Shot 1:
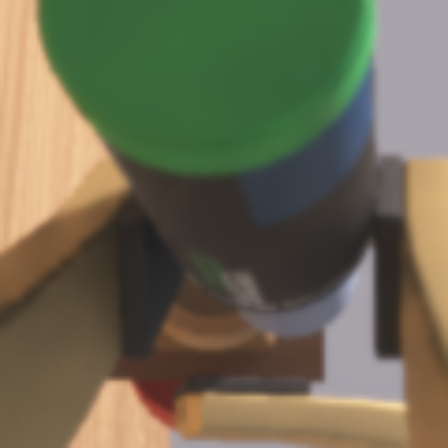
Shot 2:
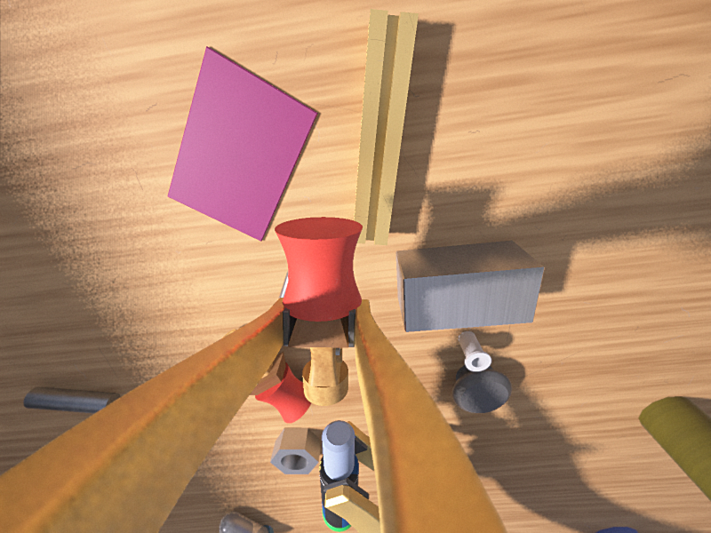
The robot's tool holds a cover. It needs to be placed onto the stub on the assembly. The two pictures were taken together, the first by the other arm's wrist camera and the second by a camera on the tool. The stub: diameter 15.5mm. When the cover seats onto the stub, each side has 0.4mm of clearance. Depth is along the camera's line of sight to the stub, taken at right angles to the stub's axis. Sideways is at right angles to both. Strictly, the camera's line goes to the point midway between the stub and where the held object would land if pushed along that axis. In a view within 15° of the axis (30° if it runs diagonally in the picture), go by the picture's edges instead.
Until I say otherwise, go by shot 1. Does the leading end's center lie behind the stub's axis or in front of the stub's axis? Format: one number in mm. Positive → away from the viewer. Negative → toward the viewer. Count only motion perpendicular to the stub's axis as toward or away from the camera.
10.8
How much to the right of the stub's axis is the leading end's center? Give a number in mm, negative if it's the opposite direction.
-8.1
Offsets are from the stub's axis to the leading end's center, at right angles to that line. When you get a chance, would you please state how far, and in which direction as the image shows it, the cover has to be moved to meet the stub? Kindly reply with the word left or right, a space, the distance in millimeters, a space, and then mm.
right 8.1 mm
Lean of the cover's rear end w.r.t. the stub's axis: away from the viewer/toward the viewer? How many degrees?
4° away
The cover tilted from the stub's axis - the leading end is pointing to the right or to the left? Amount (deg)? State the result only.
6° right
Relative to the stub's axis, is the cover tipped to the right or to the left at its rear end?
Left
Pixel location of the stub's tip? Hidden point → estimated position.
(293, 275)
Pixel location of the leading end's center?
(215, 256)
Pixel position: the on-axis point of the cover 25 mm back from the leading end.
(214, 293)
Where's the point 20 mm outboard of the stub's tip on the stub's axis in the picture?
(303, 308)
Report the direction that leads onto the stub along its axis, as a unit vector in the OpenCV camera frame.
[0.02, -0.40, -0.92]
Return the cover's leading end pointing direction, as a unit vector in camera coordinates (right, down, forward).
[0.15, -0.39, -0.91]
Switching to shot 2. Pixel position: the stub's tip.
(338, 433)
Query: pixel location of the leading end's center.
(326, 388)
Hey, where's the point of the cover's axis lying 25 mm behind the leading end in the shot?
(324, 345)
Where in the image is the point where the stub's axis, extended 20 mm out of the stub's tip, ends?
(338, 406)
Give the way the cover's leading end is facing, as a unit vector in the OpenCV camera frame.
[0.00, 0.92, 0.38]
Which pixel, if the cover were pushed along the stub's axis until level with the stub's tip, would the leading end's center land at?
(327, 410)
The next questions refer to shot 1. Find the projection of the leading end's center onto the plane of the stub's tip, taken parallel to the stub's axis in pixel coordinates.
(198, 224)
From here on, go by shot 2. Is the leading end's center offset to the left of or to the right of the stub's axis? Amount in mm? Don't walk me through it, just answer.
5.0 mm left
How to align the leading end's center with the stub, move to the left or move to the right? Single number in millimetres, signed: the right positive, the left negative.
5.0
